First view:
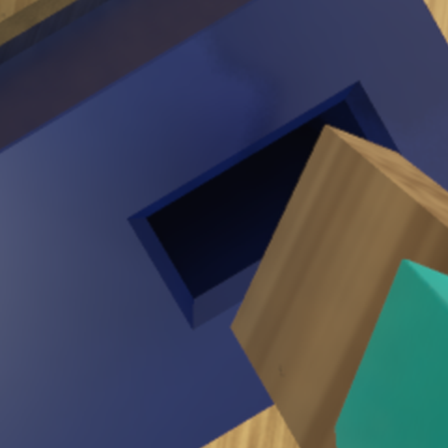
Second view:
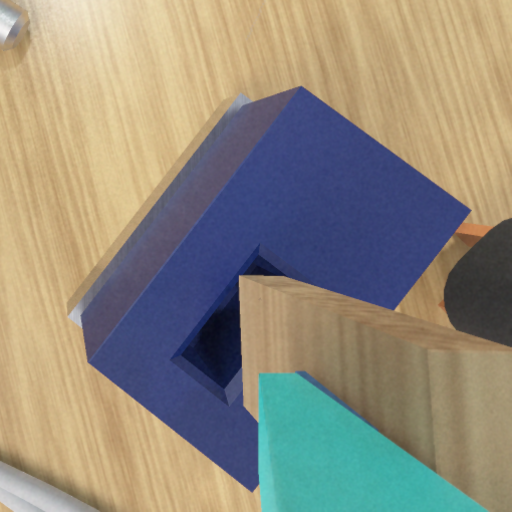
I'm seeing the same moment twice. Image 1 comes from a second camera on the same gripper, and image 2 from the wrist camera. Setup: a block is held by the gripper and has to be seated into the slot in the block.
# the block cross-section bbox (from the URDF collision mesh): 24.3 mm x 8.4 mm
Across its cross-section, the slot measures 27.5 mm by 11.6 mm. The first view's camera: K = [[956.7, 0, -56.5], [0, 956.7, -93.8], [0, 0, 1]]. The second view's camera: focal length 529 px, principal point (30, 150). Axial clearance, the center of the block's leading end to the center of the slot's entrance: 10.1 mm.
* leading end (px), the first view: (312, 239)
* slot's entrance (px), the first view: (275, 205)
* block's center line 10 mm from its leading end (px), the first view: (354, 289)
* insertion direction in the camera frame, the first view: [-0.04, -0.05, 1.00]
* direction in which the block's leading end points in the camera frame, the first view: [-0.03, -0.13, 0.99]
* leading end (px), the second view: (263, 340)
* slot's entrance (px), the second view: (244, 324)
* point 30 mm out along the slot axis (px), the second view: (313, 381)
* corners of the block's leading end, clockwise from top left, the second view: (238, 275), (282, 275), (288, 406), (243, 405)
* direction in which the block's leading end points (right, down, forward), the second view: [0.08, 0.11, 0.99]
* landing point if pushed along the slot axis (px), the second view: (244, 324)
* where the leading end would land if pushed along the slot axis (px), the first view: (275, 205)
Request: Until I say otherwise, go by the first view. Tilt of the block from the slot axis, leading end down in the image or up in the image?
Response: up
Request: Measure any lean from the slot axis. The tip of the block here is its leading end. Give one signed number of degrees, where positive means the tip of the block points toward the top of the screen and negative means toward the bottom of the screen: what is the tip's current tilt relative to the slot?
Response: 4.7
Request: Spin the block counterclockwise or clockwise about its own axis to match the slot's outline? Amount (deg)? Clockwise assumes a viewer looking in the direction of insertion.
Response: clockwise, 37.6°
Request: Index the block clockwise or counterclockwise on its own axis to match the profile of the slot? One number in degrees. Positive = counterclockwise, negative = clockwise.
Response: -37.6
